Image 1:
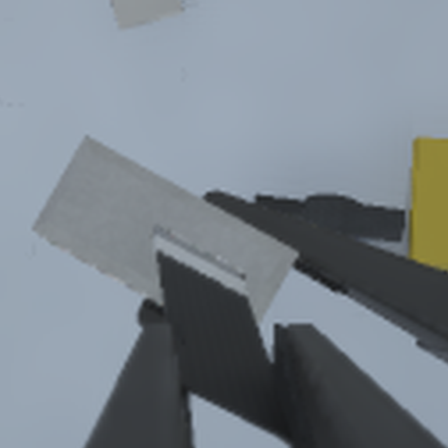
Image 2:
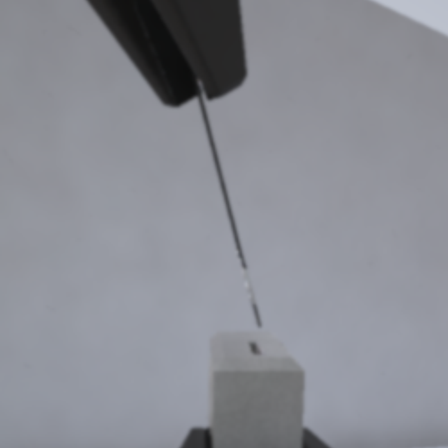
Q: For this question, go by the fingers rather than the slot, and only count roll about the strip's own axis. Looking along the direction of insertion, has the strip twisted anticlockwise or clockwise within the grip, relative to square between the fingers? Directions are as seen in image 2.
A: clockwise

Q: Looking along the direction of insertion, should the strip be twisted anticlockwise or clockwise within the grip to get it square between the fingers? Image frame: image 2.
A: anticlockwise

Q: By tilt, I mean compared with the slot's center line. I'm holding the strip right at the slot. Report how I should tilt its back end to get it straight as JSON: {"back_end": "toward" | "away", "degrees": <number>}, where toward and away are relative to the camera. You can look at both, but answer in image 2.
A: {"back_end": "away", "degrees": 17.3}

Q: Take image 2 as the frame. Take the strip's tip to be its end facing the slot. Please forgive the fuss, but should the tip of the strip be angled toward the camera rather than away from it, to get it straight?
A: Yes

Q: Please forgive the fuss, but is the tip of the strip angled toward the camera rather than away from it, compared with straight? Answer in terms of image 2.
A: No

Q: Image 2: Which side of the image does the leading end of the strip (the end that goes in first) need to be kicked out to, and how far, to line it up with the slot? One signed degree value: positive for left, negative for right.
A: 14.3°

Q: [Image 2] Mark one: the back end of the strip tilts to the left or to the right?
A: left

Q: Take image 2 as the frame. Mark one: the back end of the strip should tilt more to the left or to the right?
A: right
